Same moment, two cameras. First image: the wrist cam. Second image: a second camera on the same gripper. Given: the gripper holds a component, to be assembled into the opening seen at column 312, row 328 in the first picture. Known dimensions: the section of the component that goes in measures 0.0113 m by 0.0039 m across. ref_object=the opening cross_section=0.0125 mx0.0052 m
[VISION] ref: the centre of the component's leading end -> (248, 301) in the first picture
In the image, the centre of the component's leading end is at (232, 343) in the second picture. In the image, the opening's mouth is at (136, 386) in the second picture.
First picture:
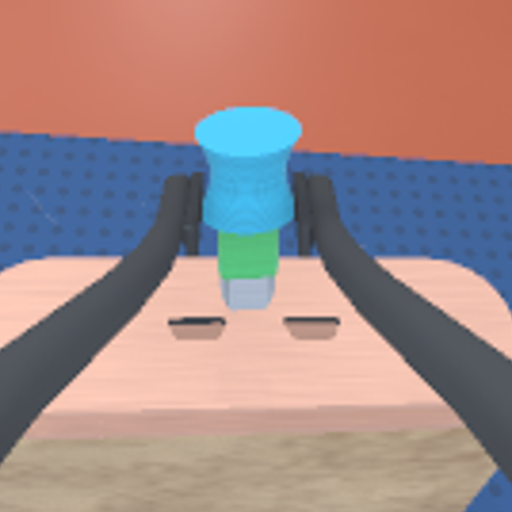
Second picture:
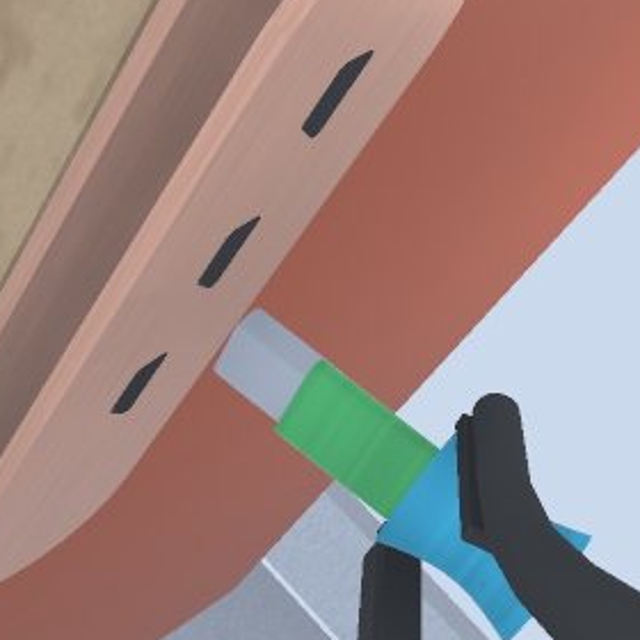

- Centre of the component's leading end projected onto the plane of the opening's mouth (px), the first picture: (244, 317)
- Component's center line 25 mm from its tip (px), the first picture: (248, 224)
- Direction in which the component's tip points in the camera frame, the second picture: [-0.79, -0.61, 0.11]
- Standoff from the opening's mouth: 6.3 mm
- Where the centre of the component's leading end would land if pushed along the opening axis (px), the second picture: (199, 308)
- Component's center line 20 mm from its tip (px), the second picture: (355, 439)

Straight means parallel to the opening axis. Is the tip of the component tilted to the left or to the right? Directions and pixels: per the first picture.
The tip is tilted to the right.

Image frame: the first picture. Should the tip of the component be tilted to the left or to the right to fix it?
The tip should be tilted to the left.

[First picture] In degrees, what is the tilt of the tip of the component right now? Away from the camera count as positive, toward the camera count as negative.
-3°
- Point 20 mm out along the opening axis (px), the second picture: (236, 496)

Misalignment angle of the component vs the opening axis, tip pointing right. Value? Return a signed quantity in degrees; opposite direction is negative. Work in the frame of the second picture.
-8

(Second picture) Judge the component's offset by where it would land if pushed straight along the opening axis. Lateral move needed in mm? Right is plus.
-12.9 mm

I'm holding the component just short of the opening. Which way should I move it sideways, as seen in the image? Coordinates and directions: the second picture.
Left.

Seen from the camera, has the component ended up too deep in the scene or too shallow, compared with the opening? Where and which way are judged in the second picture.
Too shallow

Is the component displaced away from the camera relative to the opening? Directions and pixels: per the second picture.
No
